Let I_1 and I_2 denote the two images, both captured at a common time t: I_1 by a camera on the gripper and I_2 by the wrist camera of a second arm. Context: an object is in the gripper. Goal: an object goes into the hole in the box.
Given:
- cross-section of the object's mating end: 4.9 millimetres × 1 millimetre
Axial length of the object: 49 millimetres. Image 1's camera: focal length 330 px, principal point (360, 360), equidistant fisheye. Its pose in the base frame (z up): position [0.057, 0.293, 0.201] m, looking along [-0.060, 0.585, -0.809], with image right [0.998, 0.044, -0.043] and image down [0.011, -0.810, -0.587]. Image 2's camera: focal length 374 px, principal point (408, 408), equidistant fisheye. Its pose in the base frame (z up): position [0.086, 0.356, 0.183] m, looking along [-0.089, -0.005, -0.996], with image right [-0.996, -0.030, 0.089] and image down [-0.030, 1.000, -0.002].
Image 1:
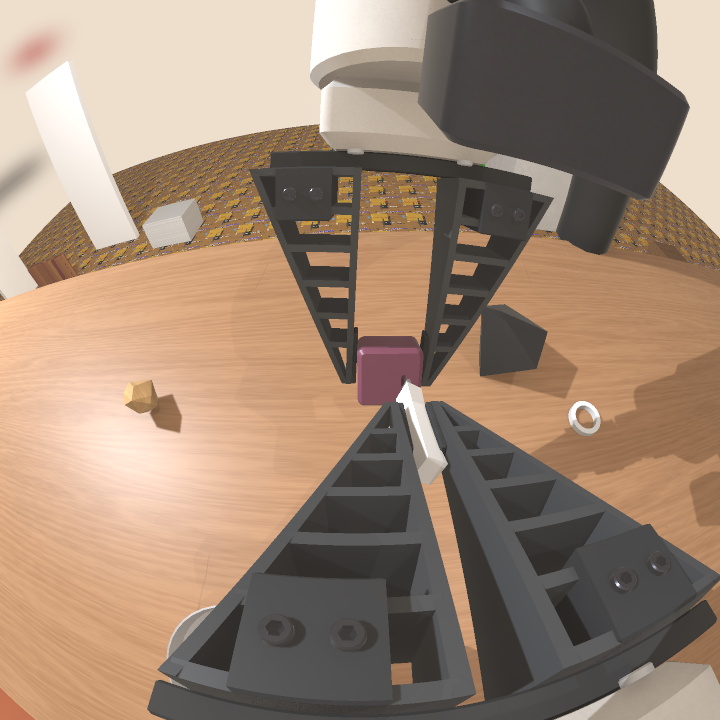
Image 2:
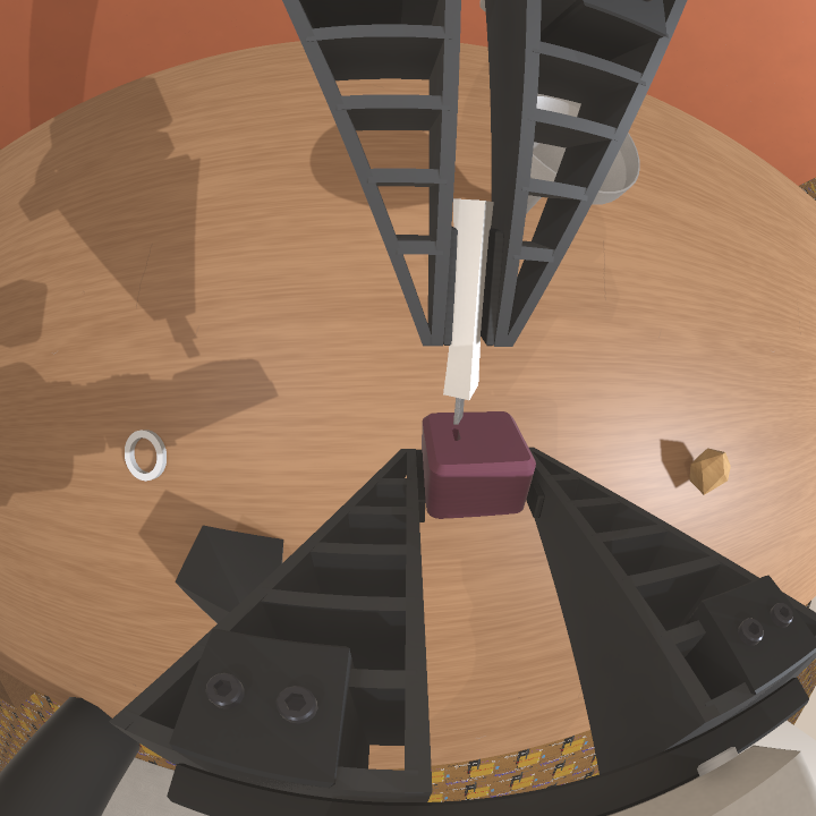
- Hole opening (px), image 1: (403, 381)
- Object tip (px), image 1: (405, 383)
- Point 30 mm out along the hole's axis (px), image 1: (414, 424)
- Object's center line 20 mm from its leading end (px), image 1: (413, 411)
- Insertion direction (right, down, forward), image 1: [-0.01, -0.39, 0.92]
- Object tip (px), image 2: (458, 420)
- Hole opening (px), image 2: (456, 434)
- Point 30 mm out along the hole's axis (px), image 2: (465, 316)
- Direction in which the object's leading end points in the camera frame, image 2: [-0.01, 0.85, 0.52]
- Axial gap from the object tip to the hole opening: 5 mm
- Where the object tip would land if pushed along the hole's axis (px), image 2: (456, 438)
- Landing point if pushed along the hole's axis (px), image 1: (403, 377)
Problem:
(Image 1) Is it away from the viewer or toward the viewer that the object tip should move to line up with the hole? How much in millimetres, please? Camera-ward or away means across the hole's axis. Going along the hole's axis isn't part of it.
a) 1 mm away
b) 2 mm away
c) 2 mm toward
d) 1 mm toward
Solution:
b
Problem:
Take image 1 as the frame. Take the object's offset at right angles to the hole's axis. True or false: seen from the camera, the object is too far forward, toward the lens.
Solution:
True
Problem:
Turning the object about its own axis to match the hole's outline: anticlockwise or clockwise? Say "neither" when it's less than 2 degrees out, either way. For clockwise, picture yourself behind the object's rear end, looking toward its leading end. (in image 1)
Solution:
Anticlockwise
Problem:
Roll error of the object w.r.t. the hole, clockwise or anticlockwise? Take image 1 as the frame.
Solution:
Clockwise
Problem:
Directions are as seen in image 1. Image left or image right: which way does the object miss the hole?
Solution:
Image right
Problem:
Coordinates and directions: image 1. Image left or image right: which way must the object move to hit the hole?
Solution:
Image left
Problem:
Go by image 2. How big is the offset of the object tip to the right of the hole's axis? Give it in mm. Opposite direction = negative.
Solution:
0
